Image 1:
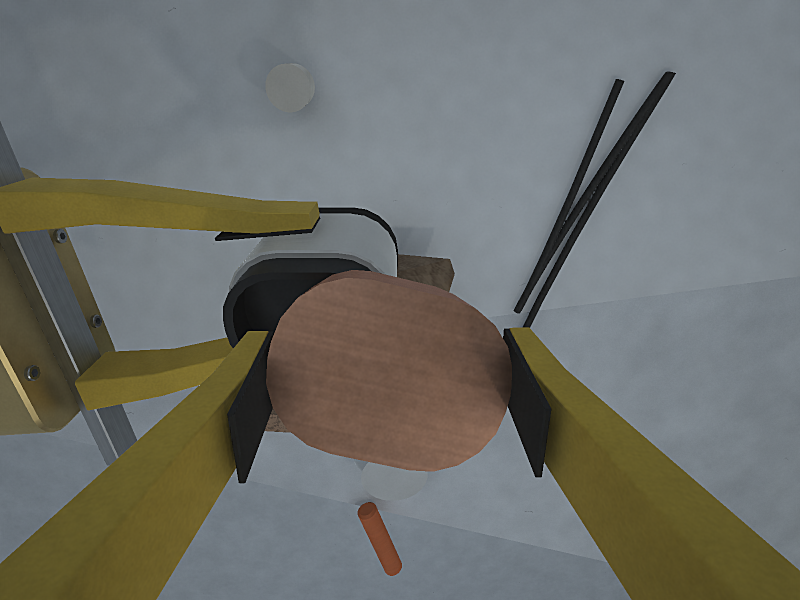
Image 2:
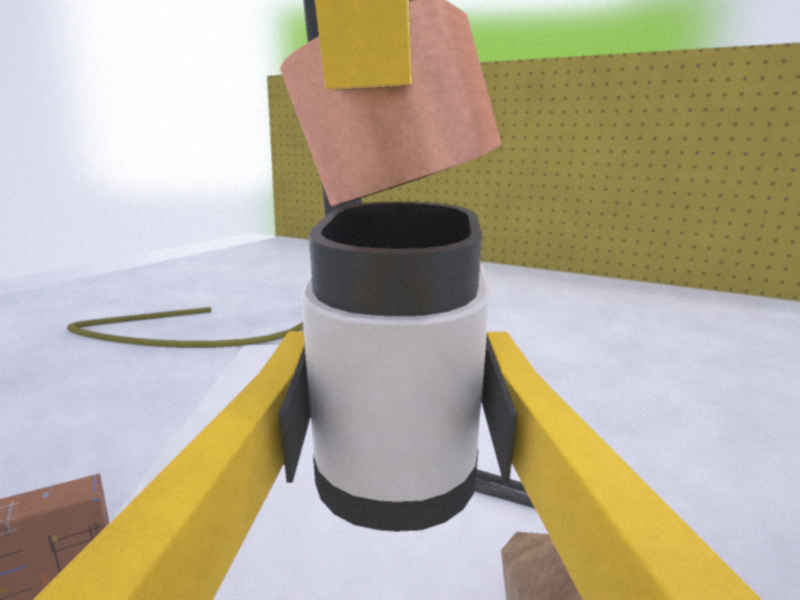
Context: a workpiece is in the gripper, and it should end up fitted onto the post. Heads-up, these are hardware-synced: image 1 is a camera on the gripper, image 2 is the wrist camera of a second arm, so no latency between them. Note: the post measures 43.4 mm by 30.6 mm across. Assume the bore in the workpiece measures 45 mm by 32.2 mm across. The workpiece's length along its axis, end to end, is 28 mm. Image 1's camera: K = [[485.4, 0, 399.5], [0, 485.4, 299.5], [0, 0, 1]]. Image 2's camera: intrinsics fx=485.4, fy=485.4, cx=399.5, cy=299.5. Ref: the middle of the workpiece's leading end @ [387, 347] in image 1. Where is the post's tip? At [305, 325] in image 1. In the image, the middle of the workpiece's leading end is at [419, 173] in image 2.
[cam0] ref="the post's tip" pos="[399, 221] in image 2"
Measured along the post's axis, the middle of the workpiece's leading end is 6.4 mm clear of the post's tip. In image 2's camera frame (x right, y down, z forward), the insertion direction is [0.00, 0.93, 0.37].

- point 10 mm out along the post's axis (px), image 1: [298, 345]
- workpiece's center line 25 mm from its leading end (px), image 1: [390, 373]
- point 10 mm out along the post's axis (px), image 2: [399, 168]
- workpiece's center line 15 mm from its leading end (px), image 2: [398, 106]
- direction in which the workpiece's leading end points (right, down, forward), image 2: [0.32, 0.91, 0.27]
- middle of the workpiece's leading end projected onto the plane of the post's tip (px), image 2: [419, 201]
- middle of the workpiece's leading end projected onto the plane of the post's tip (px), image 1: [388, 334]
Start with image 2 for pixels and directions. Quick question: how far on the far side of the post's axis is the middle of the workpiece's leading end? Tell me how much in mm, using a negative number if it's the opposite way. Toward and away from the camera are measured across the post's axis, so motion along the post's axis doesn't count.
+21.7
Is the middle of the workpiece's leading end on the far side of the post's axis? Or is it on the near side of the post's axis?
far side
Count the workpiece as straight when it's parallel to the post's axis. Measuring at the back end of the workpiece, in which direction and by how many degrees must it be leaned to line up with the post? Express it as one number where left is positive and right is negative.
-19°
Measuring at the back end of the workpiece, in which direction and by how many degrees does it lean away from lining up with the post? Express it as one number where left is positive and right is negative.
+19°
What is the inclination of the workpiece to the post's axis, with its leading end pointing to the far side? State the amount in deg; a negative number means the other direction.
-5
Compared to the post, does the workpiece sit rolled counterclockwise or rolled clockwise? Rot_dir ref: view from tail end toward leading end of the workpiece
clockwise
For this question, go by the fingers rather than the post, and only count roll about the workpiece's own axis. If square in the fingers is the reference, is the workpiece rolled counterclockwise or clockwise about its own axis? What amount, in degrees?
clockwise, 14°
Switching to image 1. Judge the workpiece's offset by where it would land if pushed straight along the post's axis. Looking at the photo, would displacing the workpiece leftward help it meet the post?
Yes
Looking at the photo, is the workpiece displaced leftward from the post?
No
